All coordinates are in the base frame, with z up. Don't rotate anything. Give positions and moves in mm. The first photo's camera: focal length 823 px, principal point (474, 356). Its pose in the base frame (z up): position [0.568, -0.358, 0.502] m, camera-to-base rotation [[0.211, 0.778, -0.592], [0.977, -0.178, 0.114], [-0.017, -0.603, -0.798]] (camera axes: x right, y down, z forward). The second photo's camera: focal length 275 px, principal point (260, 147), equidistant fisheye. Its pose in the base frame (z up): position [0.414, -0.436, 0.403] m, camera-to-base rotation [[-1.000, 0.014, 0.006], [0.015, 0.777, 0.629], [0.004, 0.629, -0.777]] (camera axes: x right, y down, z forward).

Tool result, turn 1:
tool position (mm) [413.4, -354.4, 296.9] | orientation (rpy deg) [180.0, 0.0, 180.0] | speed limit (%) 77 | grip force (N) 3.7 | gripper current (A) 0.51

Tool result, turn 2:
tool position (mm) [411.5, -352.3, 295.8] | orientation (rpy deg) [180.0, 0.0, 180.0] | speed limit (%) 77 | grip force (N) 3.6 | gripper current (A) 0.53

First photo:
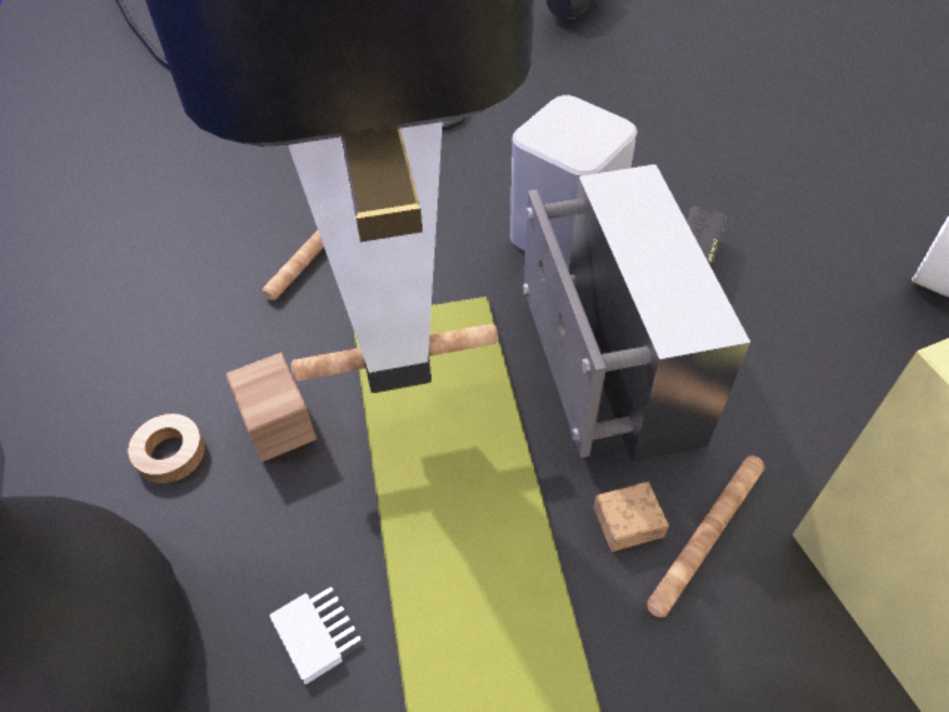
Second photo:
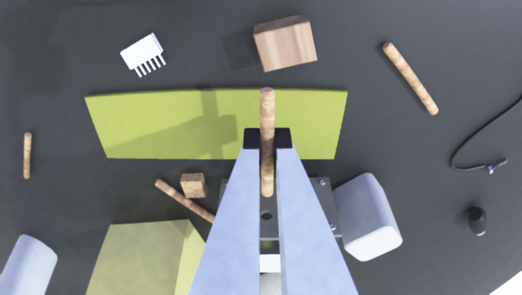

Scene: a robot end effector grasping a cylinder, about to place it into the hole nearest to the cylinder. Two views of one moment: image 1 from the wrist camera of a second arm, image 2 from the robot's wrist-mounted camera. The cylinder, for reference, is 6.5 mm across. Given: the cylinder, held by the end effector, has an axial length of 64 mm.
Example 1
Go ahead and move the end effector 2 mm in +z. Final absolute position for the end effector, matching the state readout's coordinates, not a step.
[411.5, -352.3, 297.8]
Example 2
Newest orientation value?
[180.0, 0.0, 180.0]
